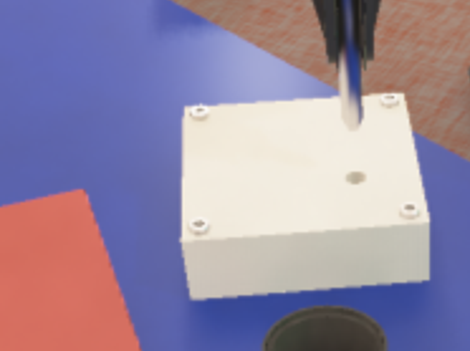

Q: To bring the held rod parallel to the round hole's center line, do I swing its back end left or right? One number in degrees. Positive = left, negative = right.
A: 0
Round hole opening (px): [355, 177]
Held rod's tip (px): [353, 128]
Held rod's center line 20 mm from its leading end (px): [350, 72]
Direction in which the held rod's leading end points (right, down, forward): [-0.01, 0.73, 0.68]
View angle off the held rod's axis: 56°

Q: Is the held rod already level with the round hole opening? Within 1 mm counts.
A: No
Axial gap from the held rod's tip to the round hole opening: 18.6 mm
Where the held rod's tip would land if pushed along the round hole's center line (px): [355, 177]
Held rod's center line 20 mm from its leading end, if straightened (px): [350, 72]
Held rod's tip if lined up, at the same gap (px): [353, 128]
